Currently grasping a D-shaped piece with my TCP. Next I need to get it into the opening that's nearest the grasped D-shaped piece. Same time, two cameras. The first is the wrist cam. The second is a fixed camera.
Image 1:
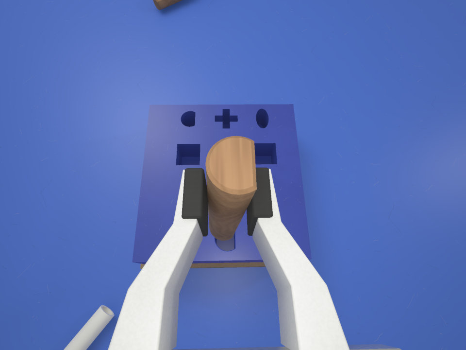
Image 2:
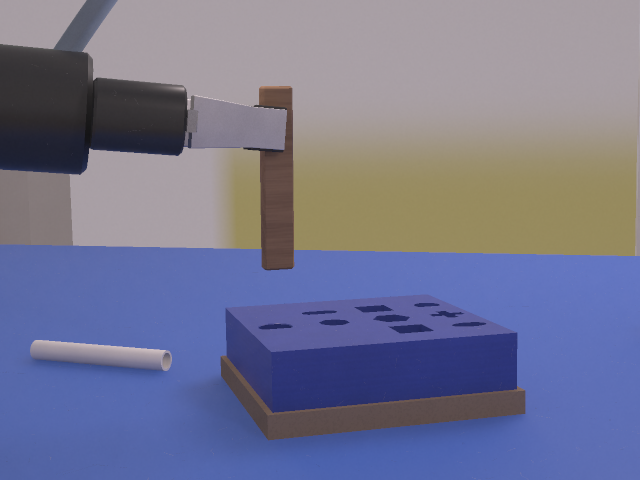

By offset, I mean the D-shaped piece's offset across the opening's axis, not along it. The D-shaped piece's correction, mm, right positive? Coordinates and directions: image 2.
-2.4 mm
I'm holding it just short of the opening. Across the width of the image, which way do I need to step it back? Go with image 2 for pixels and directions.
To the left.
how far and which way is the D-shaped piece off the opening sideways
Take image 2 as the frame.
2.4 mm right
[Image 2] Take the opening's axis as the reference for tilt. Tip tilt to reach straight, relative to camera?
3° toward the camera.
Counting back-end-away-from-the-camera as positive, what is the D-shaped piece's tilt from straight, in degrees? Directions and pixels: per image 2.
-3 degrees
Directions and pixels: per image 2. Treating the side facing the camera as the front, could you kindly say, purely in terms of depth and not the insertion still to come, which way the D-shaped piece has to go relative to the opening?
Toward the front
